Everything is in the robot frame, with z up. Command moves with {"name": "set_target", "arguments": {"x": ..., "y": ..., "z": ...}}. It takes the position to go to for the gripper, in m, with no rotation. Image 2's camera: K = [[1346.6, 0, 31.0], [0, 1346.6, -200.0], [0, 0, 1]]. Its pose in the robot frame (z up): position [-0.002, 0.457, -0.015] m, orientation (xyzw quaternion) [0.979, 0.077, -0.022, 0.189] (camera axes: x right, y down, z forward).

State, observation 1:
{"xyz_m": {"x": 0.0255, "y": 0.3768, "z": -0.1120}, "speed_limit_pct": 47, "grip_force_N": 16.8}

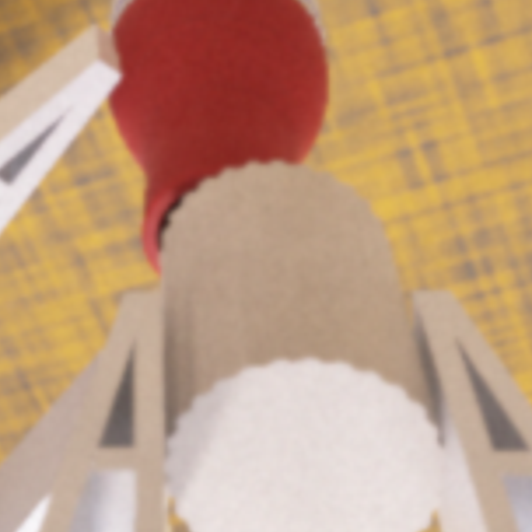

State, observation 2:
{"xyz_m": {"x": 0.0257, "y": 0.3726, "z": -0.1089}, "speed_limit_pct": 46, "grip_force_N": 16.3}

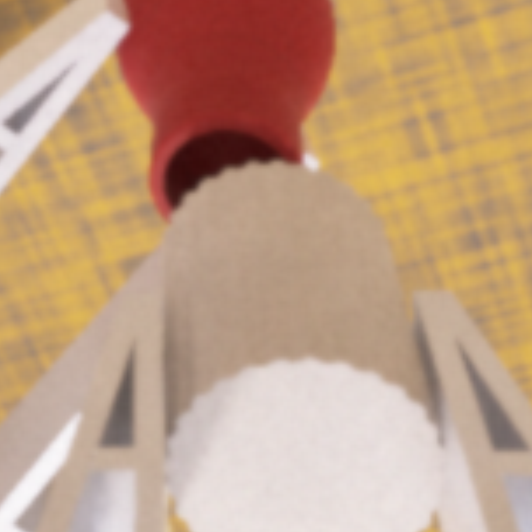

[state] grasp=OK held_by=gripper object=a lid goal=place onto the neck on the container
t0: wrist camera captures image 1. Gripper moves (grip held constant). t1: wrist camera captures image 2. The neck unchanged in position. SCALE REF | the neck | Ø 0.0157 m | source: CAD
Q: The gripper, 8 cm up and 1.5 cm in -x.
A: {"name": "set_target", "arguments": {"x": 0.0107, "y": 0.3726, "z": -0.0289}}
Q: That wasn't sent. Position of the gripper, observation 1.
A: {"x": 0.0255, "y": 0.3768, "z": -0.1120}
